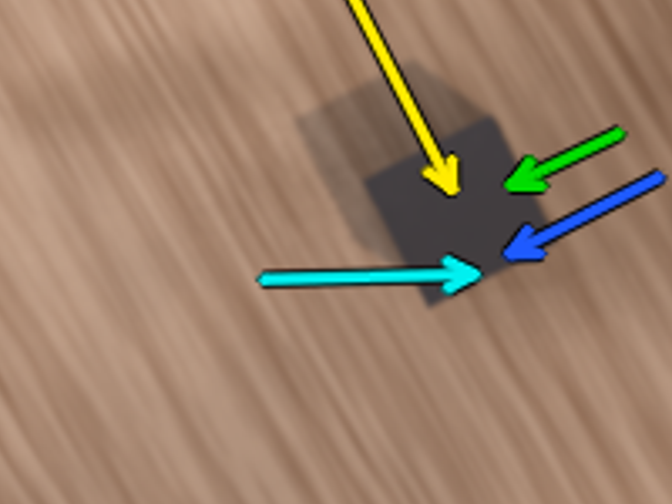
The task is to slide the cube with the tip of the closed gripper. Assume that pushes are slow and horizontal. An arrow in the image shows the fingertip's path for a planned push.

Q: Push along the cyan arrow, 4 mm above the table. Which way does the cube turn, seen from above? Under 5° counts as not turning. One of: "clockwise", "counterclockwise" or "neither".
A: counterclockwise
